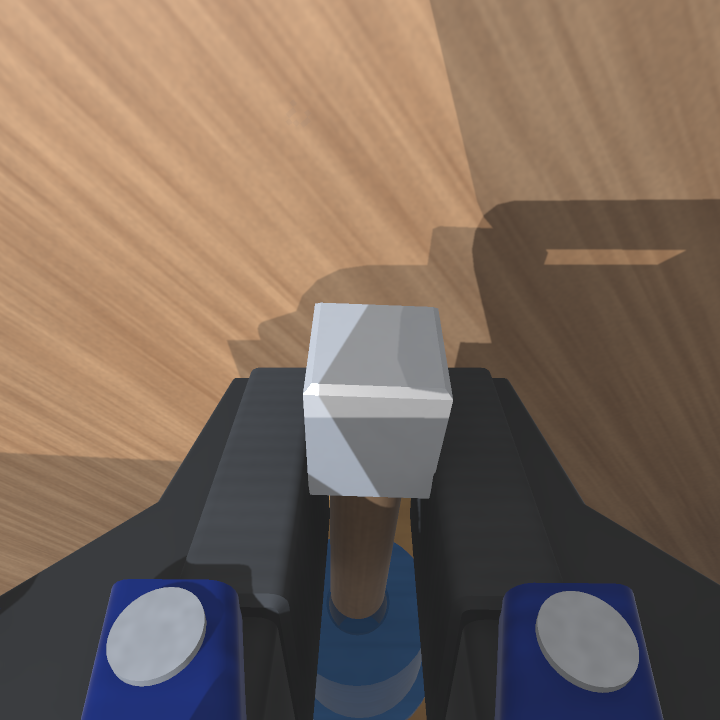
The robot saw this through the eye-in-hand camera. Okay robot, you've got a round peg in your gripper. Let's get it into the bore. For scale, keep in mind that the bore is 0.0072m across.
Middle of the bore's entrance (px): (357, 601)
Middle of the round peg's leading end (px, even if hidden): (357, 592)
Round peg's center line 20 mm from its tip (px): (364, 507)
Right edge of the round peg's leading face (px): (379, 591)
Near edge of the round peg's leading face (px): (358, 615)
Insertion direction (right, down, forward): [0.01, 0.73, 0.69]
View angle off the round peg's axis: 21.7°
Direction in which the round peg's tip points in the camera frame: [-0.04, 0.73, 0.69]
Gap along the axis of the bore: 0.0012 m
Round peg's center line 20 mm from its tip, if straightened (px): (354, 508)
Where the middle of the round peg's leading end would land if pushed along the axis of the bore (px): (357, 595)
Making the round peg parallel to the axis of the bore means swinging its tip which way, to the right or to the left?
Right
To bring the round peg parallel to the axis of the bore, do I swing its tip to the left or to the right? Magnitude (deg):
Right, 2.9°
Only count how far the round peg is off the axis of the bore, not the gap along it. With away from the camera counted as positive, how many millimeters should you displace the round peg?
-0.6 mm
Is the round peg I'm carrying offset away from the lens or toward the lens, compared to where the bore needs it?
It's offset away from the lens.
